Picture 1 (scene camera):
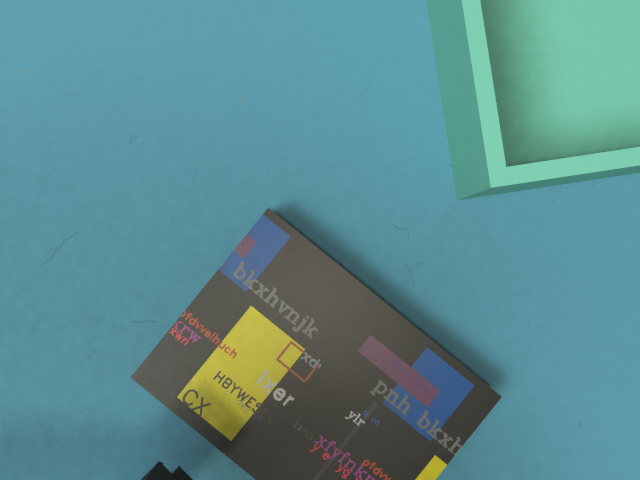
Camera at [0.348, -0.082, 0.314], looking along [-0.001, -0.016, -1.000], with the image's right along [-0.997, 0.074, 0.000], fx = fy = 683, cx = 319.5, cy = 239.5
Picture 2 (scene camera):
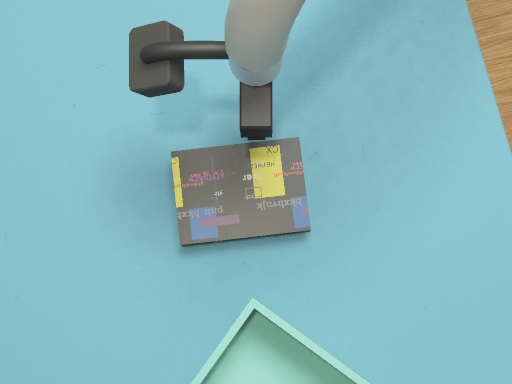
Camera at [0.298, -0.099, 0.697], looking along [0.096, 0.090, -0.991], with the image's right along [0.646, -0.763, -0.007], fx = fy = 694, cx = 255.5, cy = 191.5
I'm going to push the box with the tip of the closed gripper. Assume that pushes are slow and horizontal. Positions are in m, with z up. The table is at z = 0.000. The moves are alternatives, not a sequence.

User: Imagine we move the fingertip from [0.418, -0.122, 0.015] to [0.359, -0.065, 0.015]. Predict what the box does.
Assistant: It slides, and turns clockwise by about 10° (seen from above).

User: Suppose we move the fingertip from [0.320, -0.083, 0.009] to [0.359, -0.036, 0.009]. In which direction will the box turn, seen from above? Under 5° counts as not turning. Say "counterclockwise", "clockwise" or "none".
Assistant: counterclockwise

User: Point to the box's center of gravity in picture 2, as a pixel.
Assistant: [240, 191]

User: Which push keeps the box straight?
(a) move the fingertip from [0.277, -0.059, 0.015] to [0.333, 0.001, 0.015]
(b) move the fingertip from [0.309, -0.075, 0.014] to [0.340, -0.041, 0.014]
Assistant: (b)

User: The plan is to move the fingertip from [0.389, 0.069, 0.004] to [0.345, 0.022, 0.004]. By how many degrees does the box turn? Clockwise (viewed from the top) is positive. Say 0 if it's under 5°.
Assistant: -15

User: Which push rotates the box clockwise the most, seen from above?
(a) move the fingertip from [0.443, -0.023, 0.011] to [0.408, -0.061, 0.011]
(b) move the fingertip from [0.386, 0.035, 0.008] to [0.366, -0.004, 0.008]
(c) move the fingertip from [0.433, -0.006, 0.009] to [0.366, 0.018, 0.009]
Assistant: (a)

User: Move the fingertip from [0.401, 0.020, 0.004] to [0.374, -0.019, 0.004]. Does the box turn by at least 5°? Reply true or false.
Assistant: true

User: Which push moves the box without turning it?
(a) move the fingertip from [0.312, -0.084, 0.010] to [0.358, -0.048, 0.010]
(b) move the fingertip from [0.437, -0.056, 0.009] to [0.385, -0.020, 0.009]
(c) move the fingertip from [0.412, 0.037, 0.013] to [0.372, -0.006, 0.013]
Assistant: (c)
